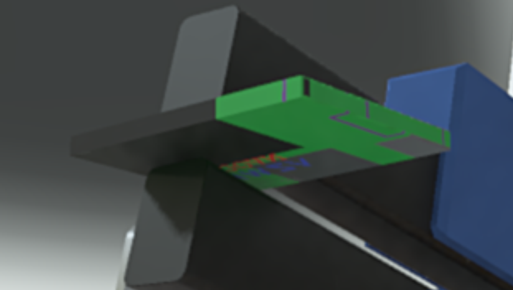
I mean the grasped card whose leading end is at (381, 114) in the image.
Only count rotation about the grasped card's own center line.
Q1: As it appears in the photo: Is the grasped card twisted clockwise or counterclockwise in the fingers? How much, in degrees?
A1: 11.3° counterclockwise
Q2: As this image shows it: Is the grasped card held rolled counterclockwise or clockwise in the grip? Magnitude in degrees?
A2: 11.3° counterclockwise
